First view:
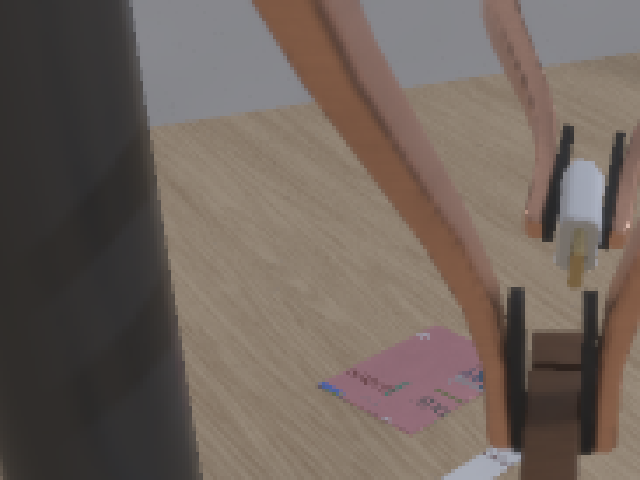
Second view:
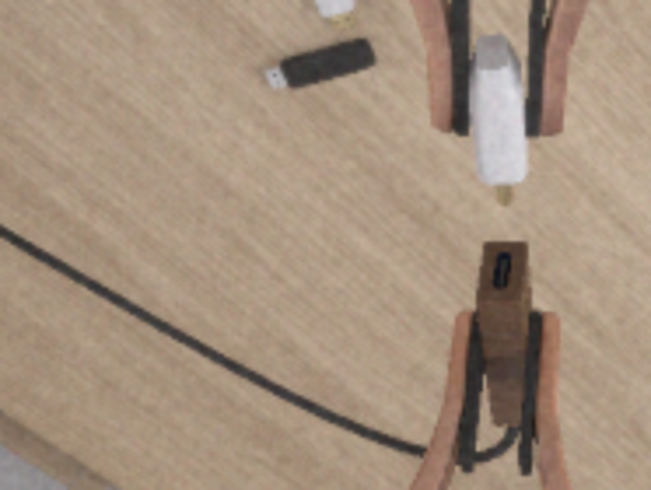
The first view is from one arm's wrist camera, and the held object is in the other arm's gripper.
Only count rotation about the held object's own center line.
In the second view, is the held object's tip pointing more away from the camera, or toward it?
away
